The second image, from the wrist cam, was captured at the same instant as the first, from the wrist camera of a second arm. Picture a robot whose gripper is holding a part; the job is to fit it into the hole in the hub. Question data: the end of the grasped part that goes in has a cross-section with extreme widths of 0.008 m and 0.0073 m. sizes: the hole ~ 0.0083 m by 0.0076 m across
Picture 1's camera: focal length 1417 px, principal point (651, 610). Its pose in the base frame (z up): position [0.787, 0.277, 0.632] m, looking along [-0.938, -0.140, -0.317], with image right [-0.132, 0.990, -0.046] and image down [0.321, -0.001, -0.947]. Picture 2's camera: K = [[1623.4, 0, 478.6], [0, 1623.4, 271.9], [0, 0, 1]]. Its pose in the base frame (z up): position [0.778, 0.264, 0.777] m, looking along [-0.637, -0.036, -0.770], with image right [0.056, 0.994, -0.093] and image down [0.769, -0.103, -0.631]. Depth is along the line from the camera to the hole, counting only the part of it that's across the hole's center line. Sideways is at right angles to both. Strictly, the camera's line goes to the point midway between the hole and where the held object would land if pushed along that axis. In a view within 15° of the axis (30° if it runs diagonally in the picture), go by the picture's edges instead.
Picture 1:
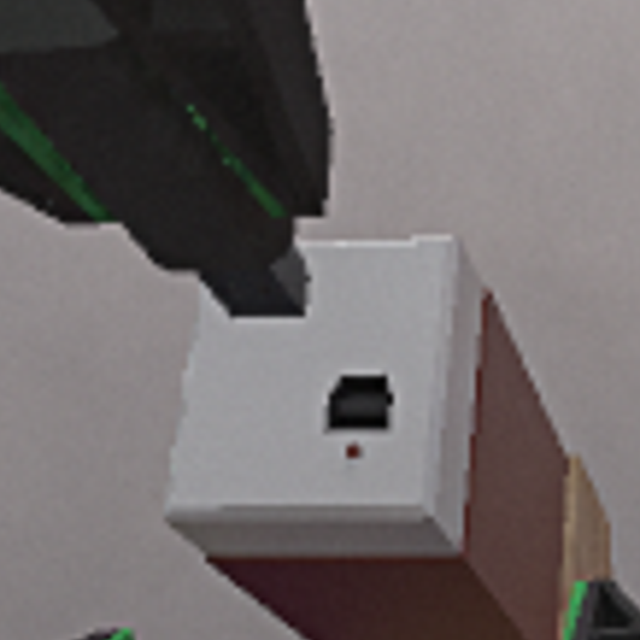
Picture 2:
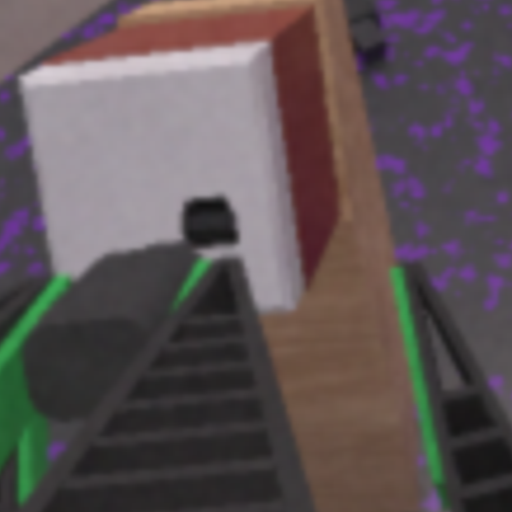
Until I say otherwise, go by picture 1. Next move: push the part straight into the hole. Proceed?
Yes. It's lined up and straight, so slide it straight in.
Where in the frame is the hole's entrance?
(359, 402)
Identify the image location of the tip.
(273, 287)
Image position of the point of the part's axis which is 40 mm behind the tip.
(77, 22)
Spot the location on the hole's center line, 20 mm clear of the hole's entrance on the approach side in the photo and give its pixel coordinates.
(300, 322)
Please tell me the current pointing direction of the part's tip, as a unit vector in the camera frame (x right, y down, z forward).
[0.13, 0.30, 0.94]
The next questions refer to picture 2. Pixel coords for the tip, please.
(172, 268)
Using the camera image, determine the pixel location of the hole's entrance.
(208, 222)
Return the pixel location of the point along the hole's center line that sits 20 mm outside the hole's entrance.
(183, 254)
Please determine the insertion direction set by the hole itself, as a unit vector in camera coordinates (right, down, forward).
[0.01, -0.24, 0.97]
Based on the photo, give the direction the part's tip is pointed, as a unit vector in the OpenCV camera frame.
[0.01, -0.24, 0.97]
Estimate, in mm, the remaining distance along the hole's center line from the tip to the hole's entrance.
27.4 mm
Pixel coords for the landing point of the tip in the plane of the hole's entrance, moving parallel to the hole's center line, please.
(208, 223)
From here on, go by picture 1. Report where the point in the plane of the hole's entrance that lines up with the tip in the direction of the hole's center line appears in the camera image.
(359, 403)
